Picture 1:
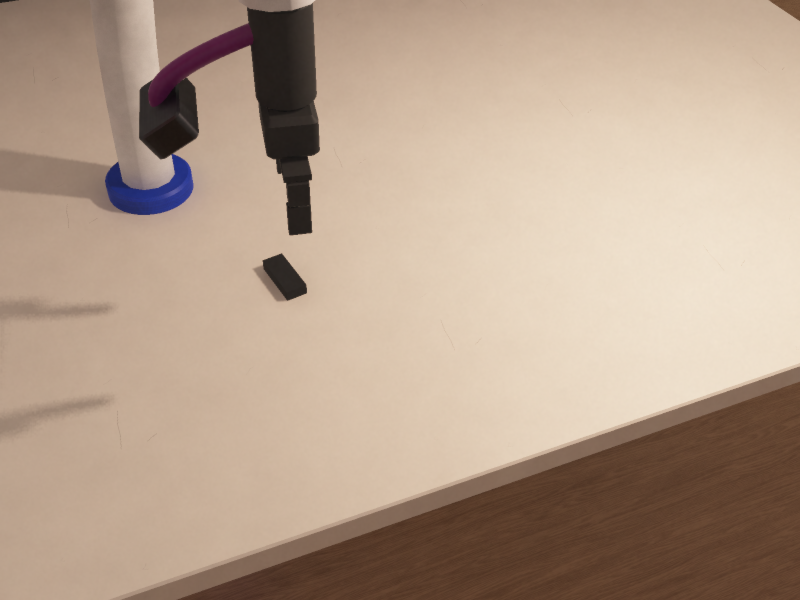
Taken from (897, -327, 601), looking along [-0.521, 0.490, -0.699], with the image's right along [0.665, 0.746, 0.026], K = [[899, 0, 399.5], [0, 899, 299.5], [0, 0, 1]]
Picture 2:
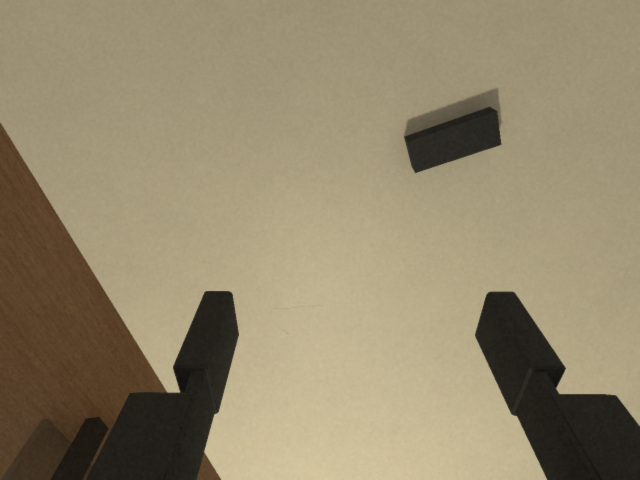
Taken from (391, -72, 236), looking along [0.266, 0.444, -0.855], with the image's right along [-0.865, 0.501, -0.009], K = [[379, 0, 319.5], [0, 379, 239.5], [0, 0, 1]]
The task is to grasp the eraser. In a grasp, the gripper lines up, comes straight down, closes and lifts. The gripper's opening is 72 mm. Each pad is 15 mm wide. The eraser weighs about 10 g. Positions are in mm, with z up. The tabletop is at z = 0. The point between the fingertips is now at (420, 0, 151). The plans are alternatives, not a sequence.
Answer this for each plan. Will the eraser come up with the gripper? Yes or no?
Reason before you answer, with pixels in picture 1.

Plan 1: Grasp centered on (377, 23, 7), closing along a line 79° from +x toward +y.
Open fingertips: (259, 301) and (327, 275)
Their height above the table: 7 mm
Way in: clear.
The fingers overlap it by 4 mm from their tips.
Width at the pads: 20 mm
Once gripped, the pads press on it head-on.
Weight: about 10 g
Center of mass: (284, 276), 21 mm horizontally from the middle of where it's gripped
The pads can hold that.
Answer: Yes

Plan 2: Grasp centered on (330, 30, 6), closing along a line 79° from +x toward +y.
Open fingertips: (236, 272) and (303, 248)
Their height above the table: 6 mm
Way in: clear.
The fingers overlap it by 6 mm from their tips.
Width at the pads: 20 mm
Once gripped, the pads press on it head-on.
Weight: about 10 g
Center of mass: (284, 276), 24 mm horizontally from the middle of where it's gripped
The pads can hold that.
Answer: Yes

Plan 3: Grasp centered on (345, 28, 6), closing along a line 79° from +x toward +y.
Open fingertips: (245, 281) and (312, 256)
Their height above the table: 6 mm
Way in: clear.
The fingers overlap it by 5 mm from their tips.
Width at the pads: 20 mm
Once gripped, the pads press on it head-on.
Weight: about 10 g
Center of mass: (284, 276), 12 mm horizontally from the middle of where it's gripped
The pads can hold that.
Answer: Yes

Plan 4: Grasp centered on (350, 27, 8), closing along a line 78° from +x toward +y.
Open fingertips: (246, 283) and (314, 259)
Their height above the table: 8 mm
Way in: clear.
The fingers overlap it by 4 mm from their tips.
Width at the pads: 20 mm
Once gripped, the pads press on it head-on.
Weight: about 10 g
Center of mass: (284, 276), 7 mm horizontally from the middle of where it's gripped
The pads can hold that.
Answer: Yes

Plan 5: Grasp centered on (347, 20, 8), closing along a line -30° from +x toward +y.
Open fingertips: (269, 248) and (277, 298)
Their height above the table: 8 mm
Way in: clear.
The fingers overlap it by 4 mm from their tips.
They meet a corner or a slope.
That's too steep for friction to hold.
Answer: No

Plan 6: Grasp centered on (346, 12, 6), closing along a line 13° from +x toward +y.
Open fingertips: (238, 261) and (294, 291)
Their height above the table: 6 mm
Way in: a finger hits the eraser at (304, 285).
Answer: No
